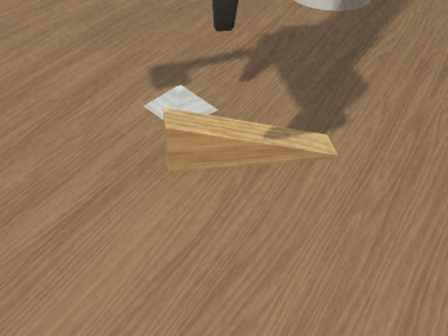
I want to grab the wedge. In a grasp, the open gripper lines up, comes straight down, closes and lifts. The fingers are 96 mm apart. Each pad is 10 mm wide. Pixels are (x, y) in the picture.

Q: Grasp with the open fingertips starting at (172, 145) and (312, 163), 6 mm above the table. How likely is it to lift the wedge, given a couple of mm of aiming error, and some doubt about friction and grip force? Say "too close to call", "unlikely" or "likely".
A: unlikely
